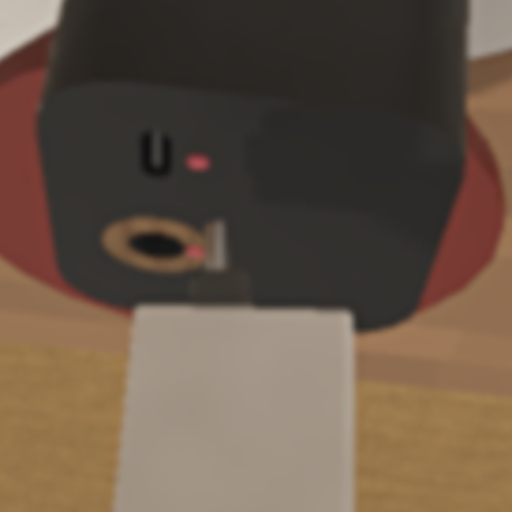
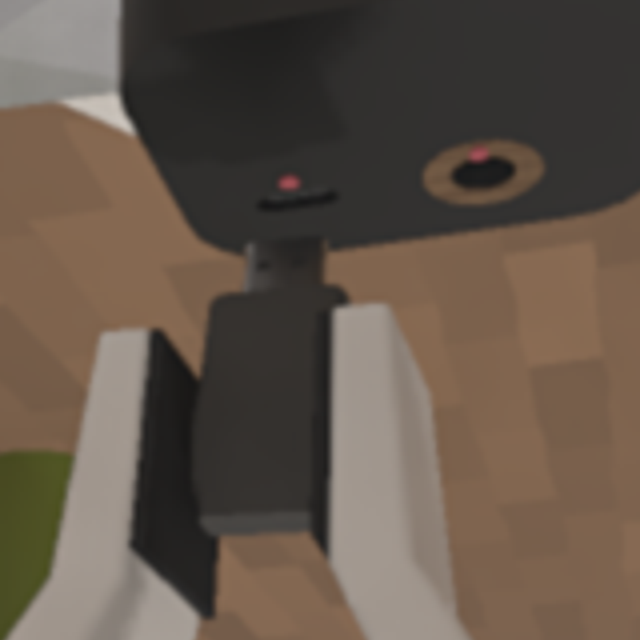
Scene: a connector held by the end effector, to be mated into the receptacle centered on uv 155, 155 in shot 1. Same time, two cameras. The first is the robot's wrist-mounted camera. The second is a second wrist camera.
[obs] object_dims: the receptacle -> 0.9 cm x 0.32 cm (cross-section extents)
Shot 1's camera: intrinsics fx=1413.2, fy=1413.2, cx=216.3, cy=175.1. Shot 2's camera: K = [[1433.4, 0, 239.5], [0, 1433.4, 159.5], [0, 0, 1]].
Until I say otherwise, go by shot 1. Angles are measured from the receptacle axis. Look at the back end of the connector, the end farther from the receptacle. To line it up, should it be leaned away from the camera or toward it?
Away
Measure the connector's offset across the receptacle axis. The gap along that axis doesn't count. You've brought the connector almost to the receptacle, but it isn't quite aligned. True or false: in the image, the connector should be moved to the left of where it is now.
True
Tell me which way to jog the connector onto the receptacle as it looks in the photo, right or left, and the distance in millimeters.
Left, 8 millimeters
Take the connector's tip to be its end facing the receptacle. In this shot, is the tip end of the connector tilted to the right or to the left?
It's tilted to the left.
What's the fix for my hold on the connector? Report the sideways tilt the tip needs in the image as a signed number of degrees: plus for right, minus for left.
9°
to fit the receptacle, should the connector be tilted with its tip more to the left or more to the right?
right
